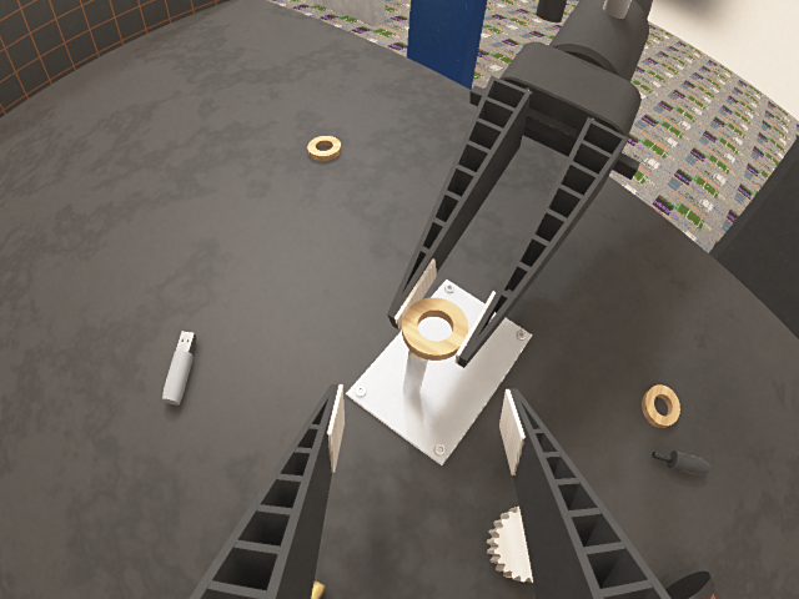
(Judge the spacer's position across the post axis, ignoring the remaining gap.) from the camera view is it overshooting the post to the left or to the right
to the right
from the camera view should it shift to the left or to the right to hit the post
to the left
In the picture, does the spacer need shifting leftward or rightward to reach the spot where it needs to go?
It needs shifting leftward.
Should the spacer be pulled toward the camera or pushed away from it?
pulled
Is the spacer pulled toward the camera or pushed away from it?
pushed
